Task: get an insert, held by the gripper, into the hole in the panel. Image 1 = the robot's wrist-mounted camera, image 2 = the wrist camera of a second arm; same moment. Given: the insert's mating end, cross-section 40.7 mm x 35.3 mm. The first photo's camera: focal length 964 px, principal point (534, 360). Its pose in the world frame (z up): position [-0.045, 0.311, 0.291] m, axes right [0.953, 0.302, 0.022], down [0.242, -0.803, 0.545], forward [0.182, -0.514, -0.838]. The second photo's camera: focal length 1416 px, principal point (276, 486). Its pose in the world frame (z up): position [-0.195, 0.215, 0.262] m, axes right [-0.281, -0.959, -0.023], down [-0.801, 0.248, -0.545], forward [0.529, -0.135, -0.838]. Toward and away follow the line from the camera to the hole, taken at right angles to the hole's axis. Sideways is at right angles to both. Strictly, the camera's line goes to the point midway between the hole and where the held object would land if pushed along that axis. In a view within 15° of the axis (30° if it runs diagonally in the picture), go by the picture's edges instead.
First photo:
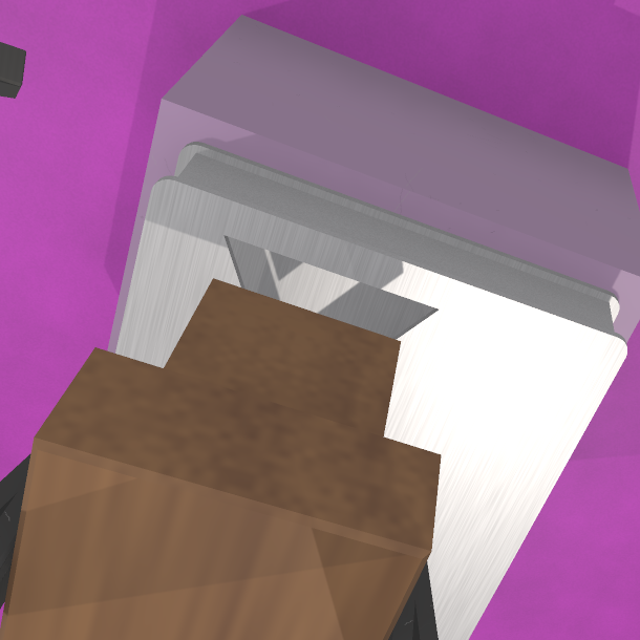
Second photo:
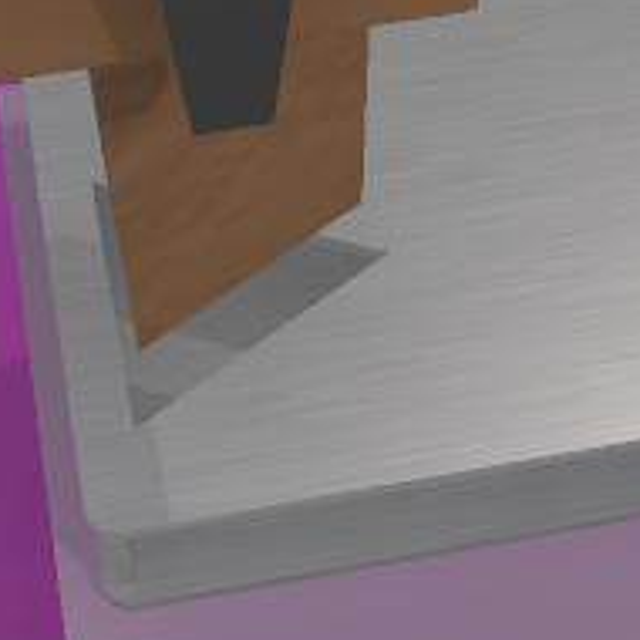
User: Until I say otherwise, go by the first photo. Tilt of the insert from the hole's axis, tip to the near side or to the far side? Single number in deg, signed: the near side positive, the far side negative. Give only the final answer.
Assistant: 0
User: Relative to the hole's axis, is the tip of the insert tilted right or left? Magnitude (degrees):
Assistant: 0°
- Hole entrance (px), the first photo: (316, 324)
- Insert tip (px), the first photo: (295, 352)
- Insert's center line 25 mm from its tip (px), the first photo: (271, 420)
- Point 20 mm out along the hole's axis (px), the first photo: (301, 372)
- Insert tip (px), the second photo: (200, 231)
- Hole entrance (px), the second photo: (205, 282)
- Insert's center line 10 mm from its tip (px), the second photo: (195, 180)
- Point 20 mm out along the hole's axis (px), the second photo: (196, 186)
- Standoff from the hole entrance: 1.36 cm
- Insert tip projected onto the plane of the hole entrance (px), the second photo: (207, 294)
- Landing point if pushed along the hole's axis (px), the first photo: (306, 320)
